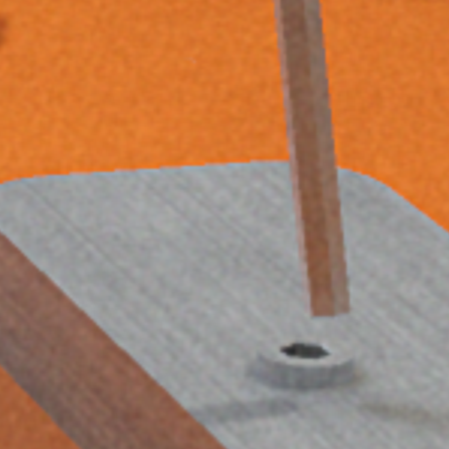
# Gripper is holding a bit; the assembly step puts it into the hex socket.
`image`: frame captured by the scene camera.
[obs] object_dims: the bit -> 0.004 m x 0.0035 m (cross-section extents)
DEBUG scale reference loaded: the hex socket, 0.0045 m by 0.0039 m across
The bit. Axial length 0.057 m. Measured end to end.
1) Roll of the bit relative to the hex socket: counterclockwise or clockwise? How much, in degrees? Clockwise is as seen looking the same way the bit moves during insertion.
Hard to tell from this view: somewhere between 15° clockwise and 15° counterclockwise. I'd look again from closer, or from another side.
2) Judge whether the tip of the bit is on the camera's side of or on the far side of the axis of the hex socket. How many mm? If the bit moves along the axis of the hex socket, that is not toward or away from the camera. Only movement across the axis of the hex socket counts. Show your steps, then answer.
Tip at (328, 314), hex socket at (305, 349)
Gap along the axis ≈ 5.3 mm
Pushed straight in, it lands at (324, 373)
Its miss has a component of 22.3 px towards the camera
Scale that way ≈ 3.96 px/mm
Offset = 22.3 / 3.96 = 5.6 mm
=> camera's side, 5.6 mm
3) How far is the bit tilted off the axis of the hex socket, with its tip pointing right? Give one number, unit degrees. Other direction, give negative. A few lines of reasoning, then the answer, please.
Tip at (328, 314)
20 mm back along its center line: (305, 85)
If it were straight, that would be at (341, 90)
The difference has a component of 36.8 px left
At about 11.97 px/mm, that's 36.8 / 11.97 = 3.1 mm
Its tail end leans asin(3.1 / 20) = 9° that way, so its tip points right
=> 9
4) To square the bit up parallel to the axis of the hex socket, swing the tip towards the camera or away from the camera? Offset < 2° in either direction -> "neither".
away
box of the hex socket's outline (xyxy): [280, 341, 330, 358]
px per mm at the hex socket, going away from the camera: 3.9
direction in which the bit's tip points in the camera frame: [0.12, 0.98, 0.13]
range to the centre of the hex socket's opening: 43.2 cm
